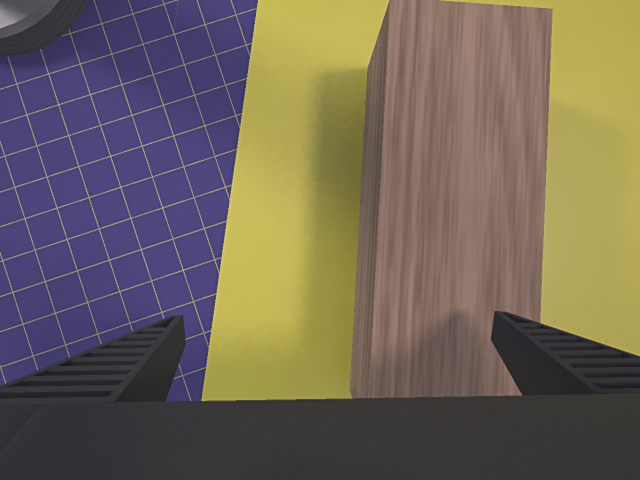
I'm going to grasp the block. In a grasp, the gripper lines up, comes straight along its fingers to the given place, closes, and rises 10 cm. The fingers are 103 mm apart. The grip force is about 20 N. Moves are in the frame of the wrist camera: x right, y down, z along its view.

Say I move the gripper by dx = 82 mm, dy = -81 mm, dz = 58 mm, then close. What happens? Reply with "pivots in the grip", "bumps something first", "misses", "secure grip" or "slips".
bumps something first

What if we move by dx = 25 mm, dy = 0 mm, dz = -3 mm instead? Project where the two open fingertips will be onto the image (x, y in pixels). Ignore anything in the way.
(258, 331) and (571, 327)

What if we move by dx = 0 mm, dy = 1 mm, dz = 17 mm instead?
(198, 321) and (475, 318)

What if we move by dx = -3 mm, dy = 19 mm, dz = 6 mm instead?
(181, 380) and (477, 376)

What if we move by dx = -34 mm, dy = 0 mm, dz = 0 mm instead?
(81, 329) and (391, 325)

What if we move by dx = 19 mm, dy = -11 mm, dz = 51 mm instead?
(260, 283) and (493, 280)

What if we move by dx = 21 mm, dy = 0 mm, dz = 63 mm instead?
(269, 303) and (488, 301)

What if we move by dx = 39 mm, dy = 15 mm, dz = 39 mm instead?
(305, 349) and (550, 345)
